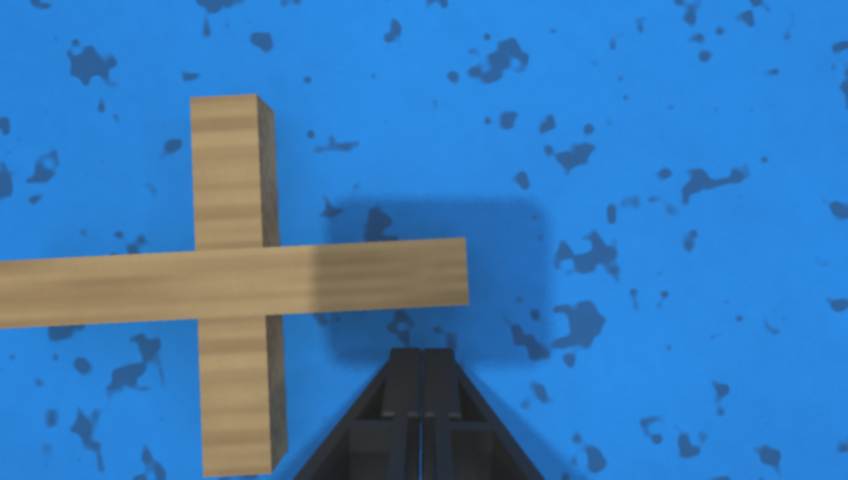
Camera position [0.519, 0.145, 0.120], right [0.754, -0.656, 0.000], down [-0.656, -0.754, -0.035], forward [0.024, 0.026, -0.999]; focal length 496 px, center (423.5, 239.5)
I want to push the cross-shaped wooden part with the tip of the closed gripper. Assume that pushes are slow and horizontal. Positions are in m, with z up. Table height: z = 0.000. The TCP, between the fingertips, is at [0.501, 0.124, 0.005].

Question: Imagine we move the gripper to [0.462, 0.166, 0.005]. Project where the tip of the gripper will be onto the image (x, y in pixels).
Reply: [174, 350]

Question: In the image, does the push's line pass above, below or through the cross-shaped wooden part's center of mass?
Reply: Below it

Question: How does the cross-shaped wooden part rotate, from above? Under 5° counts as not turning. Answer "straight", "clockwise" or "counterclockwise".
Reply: clockwise
